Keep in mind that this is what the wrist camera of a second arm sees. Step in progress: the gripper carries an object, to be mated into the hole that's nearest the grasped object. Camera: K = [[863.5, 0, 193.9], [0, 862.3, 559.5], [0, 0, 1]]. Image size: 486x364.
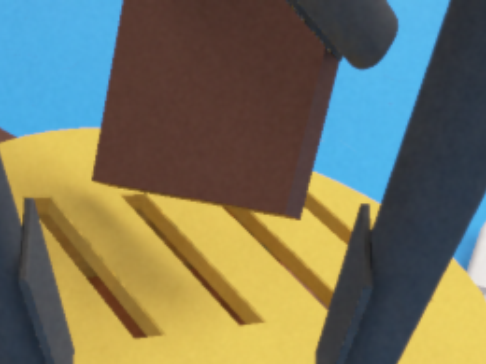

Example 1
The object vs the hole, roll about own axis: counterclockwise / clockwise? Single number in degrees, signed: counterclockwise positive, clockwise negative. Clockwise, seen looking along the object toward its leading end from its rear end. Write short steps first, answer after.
Across its leading end, its midline runs from (100, 183) to (292, 218)
Matched to the hole, that would run from (121, 190) to (271, 210)
So it's rolled about 13° counterclockwise
=> 13

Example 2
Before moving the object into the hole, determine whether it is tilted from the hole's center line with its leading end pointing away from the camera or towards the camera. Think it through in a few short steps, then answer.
If it were straight, the object would be seen about 67° from end-on
It's seen about 94° from end-on
Its rear end leans 94 - 67 = 27° away from the camera, so its leading end points towards the camera
=> Towards

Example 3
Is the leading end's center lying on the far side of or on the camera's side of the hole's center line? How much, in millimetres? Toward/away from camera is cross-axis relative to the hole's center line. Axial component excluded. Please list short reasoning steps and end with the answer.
Leading end at (188, 199), hole at (187, 253)
Gap along the axis ≈ 13.0 mm
Pushed straight in, it lands at (176, 254)
Its miss has a component of 4.1 px towards the camera
Scale that way ≈ 2.06 px/mm
Offset = 4.1 / 2.06 = 2.0 mm
=> Camera's side, 2.0 mm

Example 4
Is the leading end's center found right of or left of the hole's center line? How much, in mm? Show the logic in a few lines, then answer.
Leading end at (188, 199), hole at (187, 253)
Gap along the axis ≈ 13.0 mm
Pushed straight in, it lands at (176, 254)
Its miss has a component of 11.2 px left
Scale that way ≈ 4.37 px/mm
Offset = 11.2 / 4.37 = 2.6 mm
=> Left, 2.6 mm
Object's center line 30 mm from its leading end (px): (220, 47)
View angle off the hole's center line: 63 deg
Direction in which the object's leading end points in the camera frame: [-0.22, 0.92, 0.31]
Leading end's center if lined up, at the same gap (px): (200, 198)
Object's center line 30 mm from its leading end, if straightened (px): (221, 49)
